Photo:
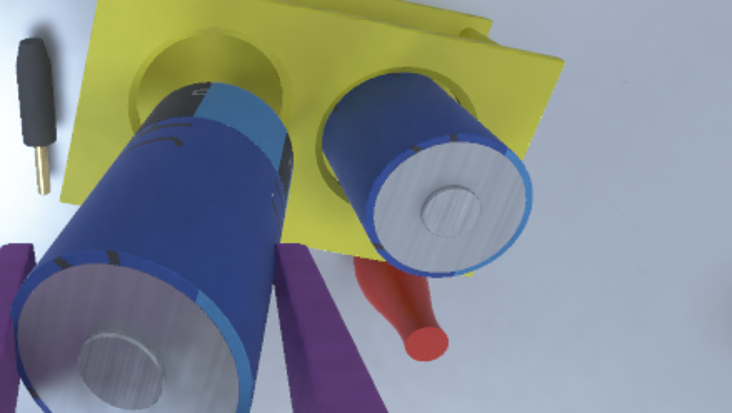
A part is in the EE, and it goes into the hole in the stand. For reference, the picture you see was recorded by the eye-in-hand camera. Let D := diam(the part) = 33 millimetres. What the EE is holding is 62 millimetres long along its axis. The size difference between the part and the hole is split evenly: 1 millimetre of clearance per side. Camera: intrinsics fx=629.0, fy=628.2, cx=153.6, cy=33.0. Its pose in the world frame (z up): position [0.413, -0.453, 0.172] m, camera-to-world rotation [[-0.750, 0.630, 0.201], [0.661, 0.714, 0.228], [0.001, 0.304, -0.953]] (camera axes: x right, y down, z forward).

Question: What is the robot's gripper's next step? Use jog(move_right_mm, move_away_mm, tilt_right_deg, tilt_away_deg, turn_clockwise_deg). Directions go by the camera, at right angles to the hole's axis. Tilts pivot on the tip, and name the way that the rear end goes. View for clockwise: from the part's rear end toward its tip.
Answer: jog(0.9, -4.5, 16, 5, 0)

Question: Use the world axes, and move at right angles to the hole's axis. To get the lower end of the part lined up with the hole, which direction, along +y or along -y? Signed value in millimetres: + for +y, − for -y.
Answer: -3.5

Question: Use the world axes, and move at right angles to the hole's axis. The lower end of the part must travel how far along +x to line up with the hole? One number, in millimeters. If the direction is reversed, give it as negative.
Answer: -3.0

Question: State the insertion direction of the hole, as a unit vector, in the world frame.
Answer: [0.00, 0.00, -1.00]

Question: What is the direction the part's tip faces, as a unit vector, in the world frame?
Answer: [-0.20, 0.21, -0.96]

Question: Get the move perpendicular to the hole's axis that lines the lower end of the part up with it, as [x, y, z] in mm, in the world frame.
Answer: [-3.0, -3.5, 0.0]
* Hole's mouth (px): (210, 106)
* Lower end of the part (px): (216, 153)
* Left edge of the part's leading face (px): (145, 157)
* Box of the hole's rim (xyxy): [136, 36, 284, 172]
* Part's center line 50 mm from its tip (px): (148, 308)
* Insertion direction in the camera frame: [0.00, -0.30, 0.95]
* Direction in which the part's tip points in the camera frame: [0.29, -0.27, 0.92]
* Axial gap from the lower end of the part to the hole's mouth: 14.1 mm
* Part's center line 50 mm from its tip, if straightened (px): (249, 325)
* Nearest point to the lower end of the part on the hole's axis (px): (216, 133)
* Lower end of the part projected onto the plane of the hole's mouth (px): (210, 124)
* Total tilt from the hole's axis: 16.7°
